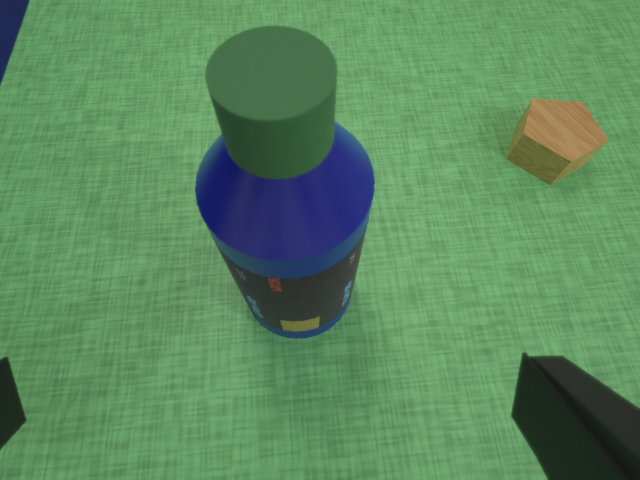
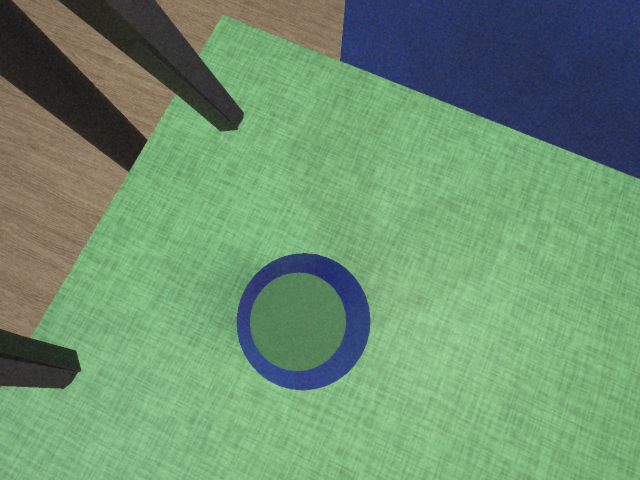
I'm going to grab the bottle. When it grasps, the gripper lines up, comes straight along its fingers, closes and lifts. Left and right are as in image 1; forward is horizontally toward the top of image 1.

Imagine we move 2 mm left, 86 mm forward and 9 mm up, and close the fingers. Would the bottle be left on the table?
No

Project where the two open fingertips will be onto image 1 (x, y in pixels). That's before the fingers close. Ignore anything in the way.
[91, 47] and [457, 46]

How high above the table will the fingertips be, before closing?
120 mm
